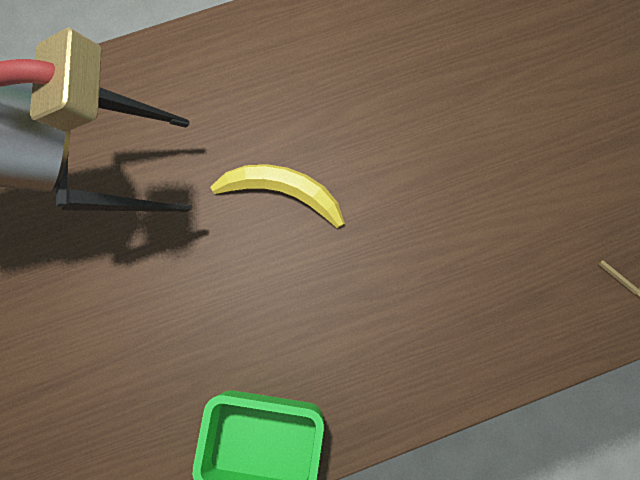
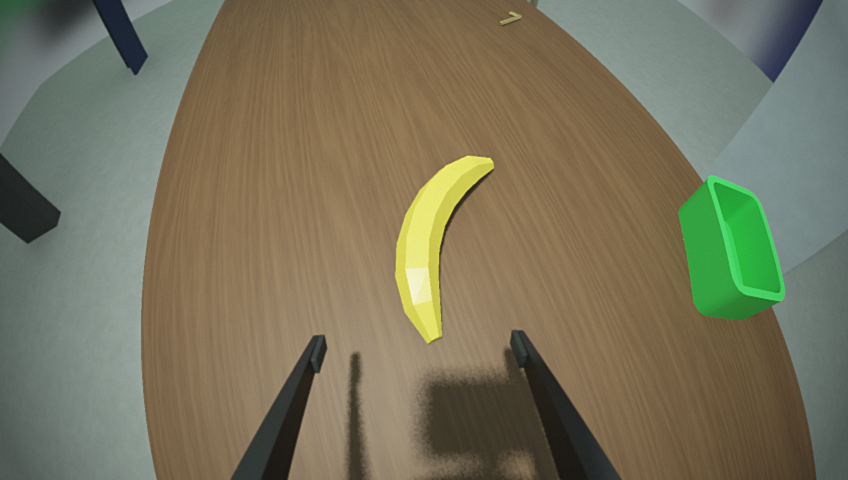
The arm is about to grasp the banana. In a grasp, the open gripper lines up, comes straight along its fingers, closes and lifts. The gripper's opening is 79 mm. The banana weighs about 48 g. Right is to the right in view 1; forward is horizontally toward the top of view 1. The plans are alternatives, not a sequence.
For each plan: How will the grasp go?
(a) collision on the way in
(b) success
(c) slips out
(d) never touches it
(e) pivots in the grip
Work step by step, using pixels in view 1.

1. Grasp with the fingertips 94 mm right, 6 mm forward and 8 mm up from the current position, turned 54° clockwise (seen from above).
Open fingertips: [255, 183] and [320, 130]
Their height above the table: 62 mm
Way in: clear.
Between the pads: nothing. They close 49 mm to the side of it.
Answer: d

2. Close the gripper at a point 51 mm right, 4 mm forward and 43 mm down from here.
Open fingertips: [248, 140] and [252, 213]
Their height above the table: 11 mm
Way in: clear.
The fingers overlap it by 18 mm from their tips.
Width at the pads: 25 mm
Once gripped, the pads press on it head-on.
Weight: about 48 g
Center of mass: [281, 185]
The pads can hold that.
Answer: b

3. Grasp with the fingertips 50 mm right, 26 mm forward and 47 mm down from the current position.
Open fingertips: [248, 122] and [252, 193]
Their height above the table: 7 mm
Way in: clear.
The fingers overlap it by 23 mm from their tips.
Width at the pads: 25 mm
Once gripped, the pads press on it about 10° from head-on.
Weight: about 48 g
Center of mass: [281, 185]
The pads can hold that.
Answer: b

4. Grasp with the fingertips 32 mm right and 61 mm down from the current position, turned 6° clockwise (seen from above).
Open fingertips: [231, 221] and [236, 150]
Their height above the table: -7 mm
Way in: a finger hits the table at [222, 146].
Answer: a

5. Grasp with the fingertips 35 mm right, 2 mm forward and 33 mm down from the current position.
Open fingertips: [231, 138] and [234, 213]
Their height above the table: 21 mm
Way in: clear.
The fingers overlap it by 1 mm from their tips.
They meet a corner or a slope.
That's too steep for friction to hold.
Answer: c

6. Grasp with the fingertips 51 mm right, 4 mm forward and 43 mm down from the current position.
Open fingertips: [247, 141] and [251, 213]
Their height above the table: 11 mm
Way in: clear.
The fingers overlap it by 18 mm from their tips.
Width at the pads: 25 mm
Once gripped, the pads press on it head-on.
Weight: about 48 g
Center of mass: [281, 185]
The pads can hold that.
Answer: b
